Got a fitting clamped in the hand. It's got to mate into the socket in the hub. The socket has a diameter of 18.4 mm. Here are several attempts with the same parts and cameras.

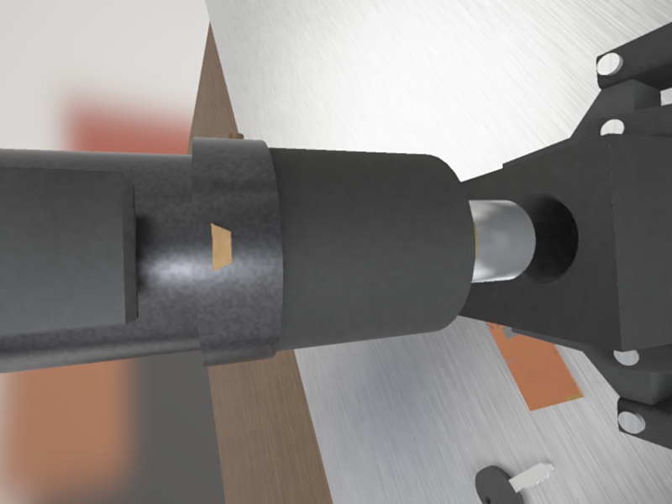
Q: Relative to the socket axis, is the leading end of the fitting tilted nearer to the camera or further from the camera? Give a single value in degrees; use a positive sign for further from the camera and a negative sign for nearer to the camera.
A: 0
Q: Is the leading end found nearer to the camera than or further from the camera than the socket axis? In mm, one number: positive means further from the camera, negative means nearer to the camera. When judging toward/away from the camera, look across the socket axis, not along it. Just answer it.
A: 0.0
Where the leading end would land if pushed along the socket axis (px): [537, 238]

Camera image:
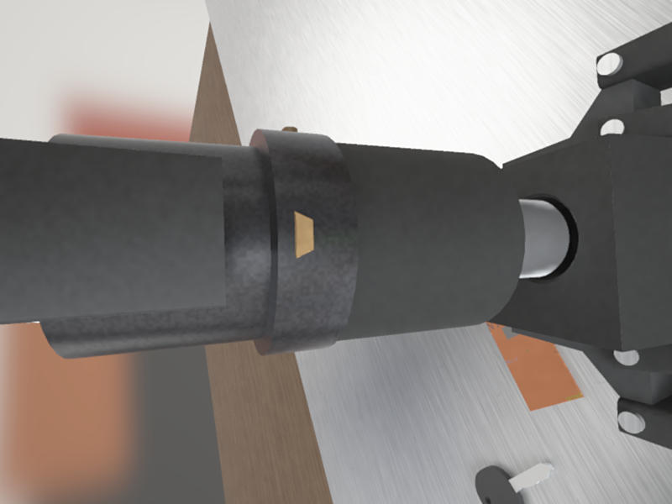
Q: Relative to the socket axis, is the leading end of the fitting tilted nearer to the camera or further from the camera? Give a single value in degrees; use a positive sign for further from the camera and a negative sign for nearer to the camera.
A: 2
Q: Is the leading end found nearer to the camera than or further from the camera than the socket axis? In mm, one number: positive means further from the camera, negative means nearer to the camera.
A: 0.1
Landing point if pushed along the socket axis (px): [536, 238]

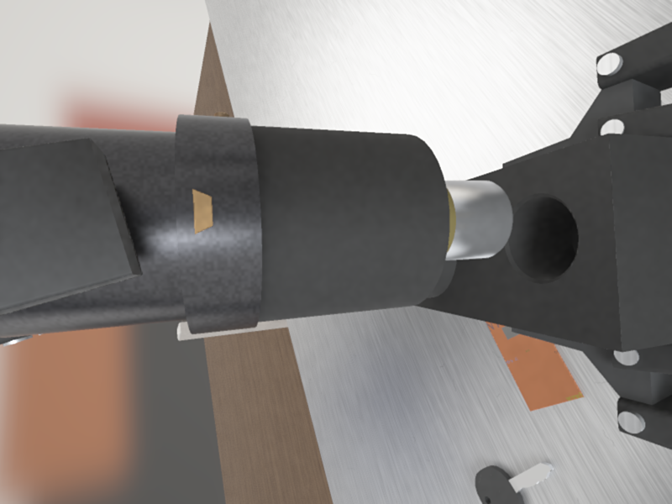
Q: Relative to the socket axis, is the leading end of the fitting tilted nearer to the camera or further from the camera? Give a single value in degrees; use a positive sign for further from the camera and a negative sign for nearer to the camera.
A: 0
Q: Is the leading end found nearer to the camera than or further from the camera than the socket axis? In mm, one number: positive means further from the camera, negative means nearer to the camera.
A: 3.6
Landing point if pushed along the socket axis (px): [524, 218]

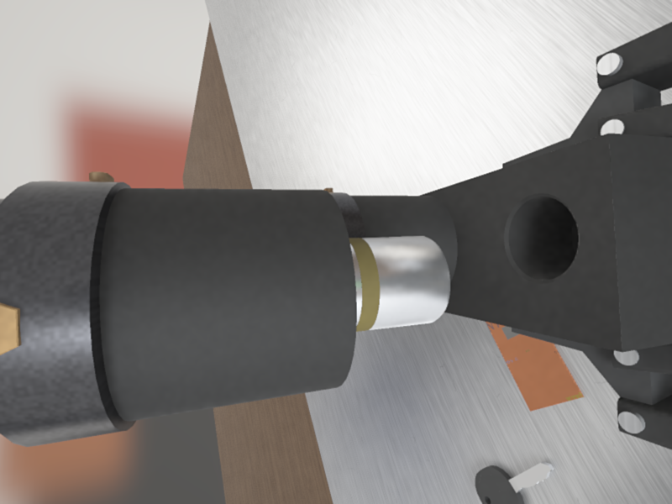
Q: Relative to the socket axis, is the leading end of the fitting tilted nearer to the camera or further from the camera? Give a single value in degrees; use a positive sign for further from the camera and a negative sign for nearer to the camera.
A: 0
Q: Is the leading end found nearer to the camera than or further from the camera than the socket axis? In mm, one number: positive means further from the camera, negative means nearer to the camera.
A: -0.3
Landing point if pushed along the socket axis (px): [541, 270]

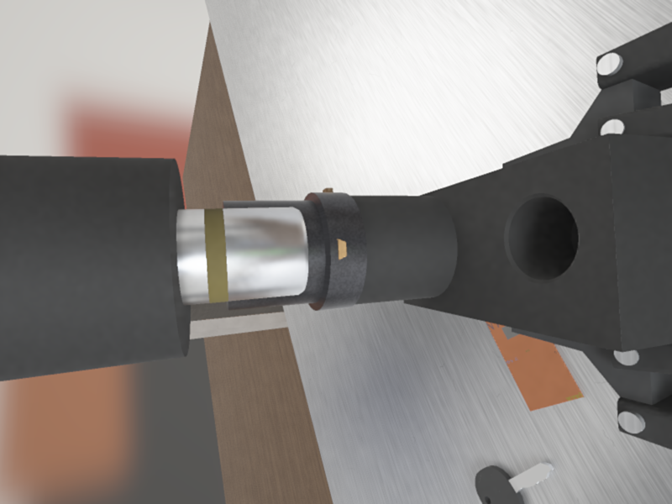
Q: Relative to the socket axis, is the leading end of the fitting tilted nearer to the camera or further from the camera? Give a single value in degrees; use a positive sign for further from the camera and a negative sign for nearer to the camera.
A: 0
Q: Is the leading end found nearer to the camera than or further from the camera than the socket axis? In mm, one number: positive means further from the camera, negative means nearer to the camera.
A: 6.3
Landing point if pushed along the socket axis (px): [515, 241]

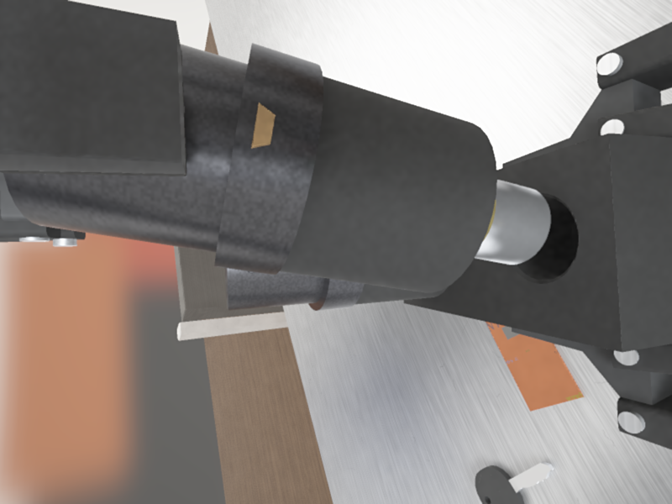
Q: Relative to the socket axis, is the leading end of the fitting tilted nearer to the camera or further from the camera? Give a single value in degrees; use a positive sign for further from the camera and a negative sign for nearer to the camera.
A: -1
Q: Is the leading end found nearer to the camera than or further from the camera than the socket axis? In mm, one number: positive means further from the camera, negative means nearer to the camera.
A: 0.4
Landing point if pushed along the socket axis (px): [535, 226]

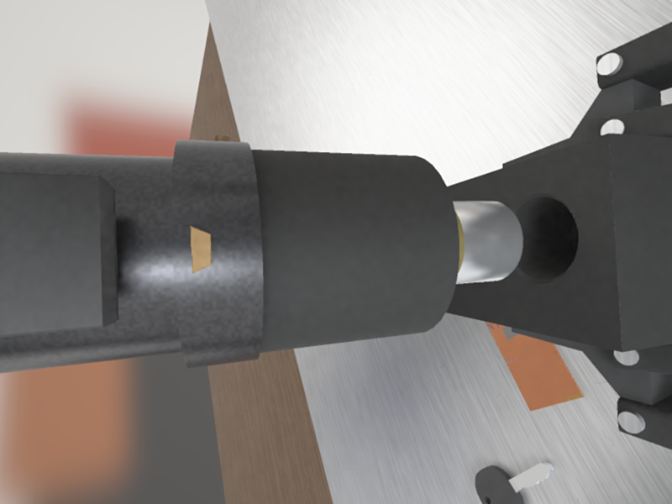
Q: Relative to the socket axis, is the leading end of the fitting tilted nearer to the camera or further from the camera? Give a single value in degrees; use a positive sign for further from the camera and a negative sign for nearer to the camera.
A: 0
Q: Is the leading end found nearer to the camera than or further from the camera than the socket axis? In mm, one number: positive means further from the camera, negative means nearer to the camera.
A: 0.8
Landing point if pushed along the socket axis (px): [534, 239]

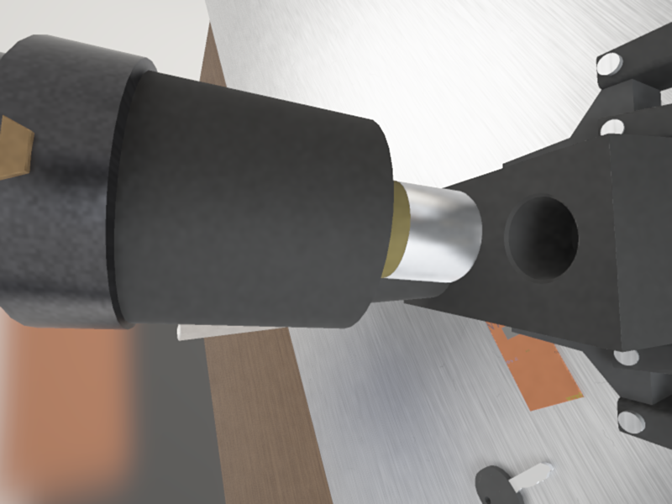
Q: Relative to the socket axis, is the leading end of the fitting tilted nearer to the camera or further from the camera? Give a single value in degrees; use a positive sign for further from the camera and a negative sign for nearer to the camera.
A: 1
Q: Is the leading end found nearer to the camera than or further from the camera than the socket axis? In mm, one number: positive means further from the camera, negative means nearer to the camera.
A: -5.6
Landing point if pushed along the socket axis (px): [559, 233]
